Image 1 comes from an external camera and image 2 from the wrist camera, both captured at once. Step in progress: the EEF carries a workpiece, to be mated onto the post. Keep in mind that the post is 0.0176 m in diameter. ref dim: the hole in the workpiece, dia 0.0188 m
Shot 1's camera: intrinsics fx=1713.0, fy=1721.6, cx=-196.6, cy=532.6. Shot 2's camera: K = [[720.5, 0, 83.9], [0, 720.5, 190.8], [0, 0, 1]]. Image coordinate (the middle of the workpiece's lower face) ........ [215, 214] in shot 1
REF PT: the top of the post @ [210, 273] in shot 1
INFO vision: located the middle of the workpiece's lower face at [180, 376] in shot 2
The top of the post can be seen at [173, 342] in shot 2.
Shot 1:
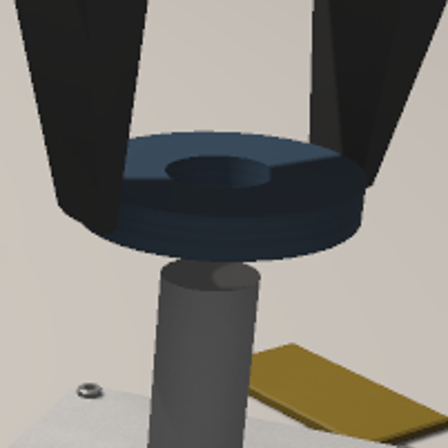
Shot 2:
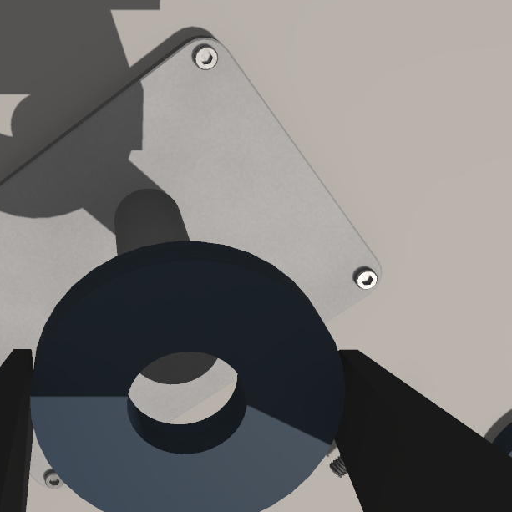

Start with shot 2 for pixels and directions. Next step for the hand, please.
It's lined up and straight, so guide it straight on.
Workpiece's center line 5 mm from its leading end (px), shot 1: [218, 186]
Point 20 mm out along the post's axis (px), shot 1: [220, 164]
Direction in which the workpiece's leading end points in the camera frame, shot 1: [0.03, 0.87, 0.48]
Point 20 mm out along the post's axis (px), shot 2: [187, 409]
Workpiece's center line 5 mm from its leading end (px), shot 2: [184, 394]
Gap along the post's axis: 11.1 mm
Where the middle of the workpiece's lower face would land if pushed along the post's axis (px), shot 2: [173, 342]
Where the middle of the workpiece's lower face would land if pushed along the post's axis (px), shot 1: [210, 274]
